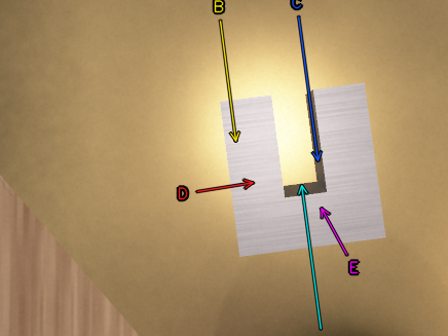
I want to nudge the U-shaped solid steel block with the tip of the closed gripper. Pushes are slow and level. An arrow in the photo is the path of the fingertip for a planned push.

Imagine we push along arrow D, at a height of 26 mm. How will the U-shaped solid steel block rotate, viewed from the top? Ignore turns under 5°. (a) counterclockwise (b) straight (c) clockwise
b
